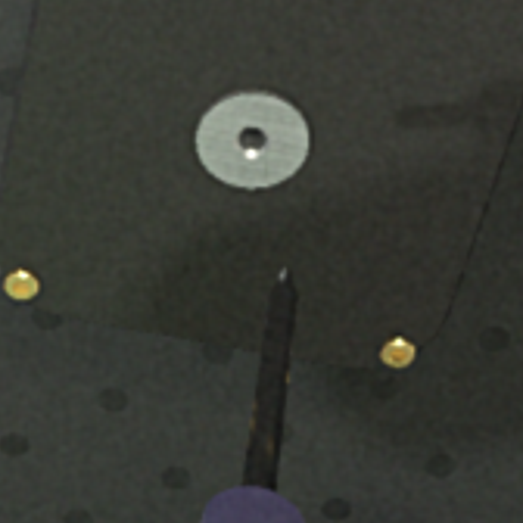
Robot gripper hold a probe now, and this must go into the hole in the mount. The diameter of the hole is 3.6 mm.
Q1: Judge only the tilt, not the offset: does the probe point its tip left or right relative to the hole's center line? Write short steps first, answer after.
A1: Tip at [287, 268]
30 mm back along its center line: [258, 489]
If it were straight, that would be at [303, 490]
The difference has a component of 44.7 px left
At about 11.22 px/mm, that's 44.7 / 11.22 = 4.0 mm
Its rear end leans asin(4.0 / 30) = 8° that way, so its tip points right
Answer: Right
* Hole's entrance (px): [252, 141]
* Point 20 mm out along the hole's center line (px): [257, 246]
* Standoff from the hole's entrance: 25.7 mm
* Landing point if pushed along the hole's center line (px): [277, 130]
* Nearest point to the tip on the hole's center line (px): [258, 280]
